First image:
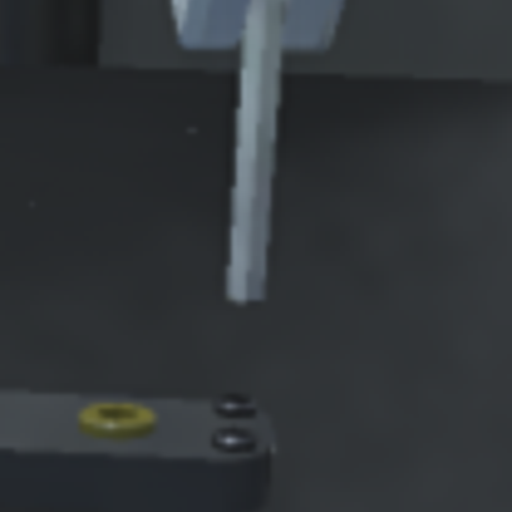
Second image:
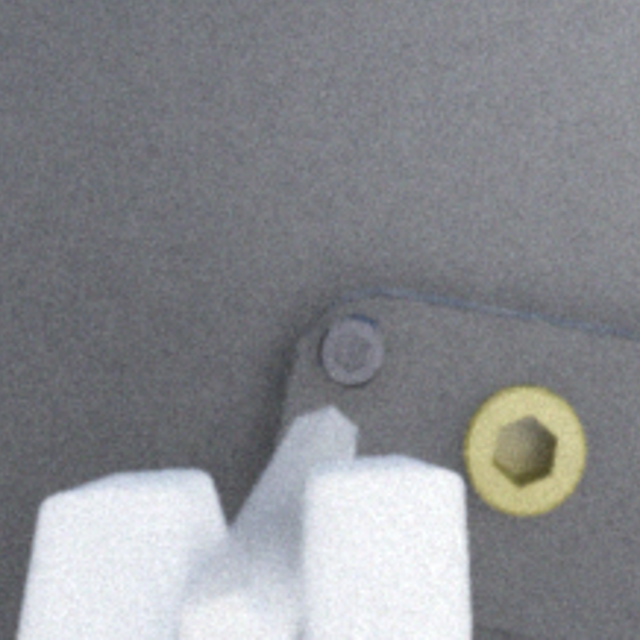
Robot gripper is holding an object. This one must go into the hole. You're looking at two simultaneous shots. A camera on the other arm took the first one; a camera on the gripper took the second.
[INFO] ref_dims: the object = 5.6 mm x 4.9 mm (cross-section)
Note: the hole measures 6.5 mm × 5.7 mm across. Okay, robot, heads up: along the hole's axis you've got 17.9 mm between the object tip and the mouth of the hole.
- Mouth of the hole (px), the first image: (117, 413)
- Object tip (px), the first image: (245, 298)
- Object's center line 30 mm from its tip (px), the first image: (260, 76)
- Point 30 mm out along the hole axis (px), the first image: (125, 205)
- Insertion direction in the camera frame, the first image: [-0.02, 0.90, 0.43]
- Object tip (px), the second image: (323, 442)
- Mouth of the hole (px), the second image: (525, 451)
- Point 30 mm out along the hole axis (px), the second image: (550, 523)
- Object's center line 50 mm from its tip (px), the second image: (245, 621)
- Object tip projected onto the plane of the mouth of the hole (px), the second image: (338, 409)
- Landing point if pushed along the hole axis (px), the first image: (237, 421)

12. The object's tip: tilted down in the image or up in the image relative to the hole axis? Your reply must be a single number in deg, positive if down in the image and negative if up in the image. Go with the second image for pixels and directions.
0

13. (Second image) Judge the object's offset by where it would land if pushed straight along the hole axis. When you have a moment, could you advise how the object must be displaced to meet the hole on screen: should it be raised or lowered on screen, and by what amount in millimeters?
Lowered, 3.8 mm

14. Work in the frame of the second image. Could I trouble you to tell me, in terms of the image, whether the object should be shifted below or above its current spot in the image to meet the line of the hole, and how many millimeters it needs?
Below, 3.8 mm

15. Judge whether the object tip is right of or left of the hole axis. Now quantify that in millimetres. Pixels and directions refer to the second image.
Left, 17.1 mm

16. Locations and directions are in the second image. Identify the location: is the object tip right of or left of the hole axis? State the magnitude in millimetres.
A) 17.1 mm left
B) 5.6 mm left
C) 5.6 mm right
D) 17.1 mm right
A
